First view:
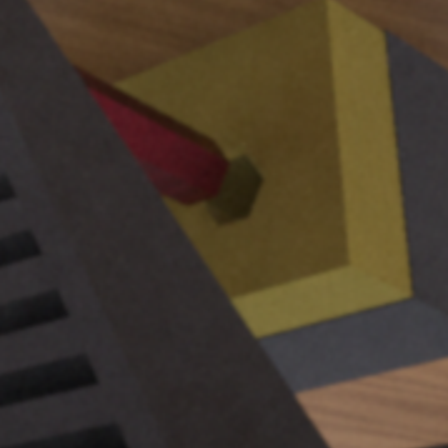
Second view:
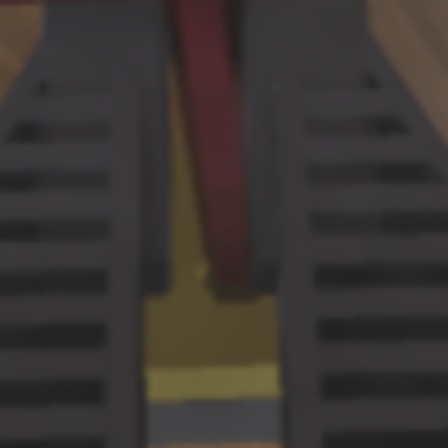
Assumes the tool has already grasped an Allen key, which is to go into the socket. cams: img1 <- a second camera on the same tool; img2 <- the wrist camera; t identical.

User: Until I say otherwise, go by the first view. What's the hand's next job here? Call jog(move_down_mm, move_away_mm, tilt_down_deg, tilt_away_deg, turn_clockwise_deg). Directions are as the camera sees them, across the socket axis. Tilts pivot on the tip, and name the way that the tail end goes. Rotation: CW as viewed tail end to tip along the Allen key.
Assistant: jog(0.1, 0.1, 0, 0, 0)
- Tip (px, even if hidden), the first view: [203, 174]
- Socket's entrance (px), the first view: [227, 187]
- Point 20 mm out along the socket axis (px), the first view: [83, 113]
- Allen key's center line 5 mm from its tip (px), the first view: [168, 156]
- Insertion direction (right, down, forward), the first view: [0.75, 0.37, 0.56]
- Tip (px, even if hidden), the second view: [235, 258]
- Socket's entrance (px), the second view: [235, 272]
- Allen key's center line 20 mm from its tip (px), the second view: [224, 170]
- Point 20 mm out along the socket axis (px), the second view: [225, 188]
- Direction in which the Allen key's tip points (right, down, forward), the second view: [0.06, 0.52, 0.85]
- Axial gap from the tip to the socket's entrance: 4 mm
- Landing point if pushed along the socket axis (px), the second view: [236, 272]
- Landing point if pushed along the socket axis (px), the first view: [228, 187]

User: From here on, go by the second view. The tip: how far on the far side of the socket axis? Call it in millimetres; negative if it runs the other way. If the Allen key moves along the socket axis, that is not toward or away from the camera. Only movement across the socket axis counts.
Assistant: 0
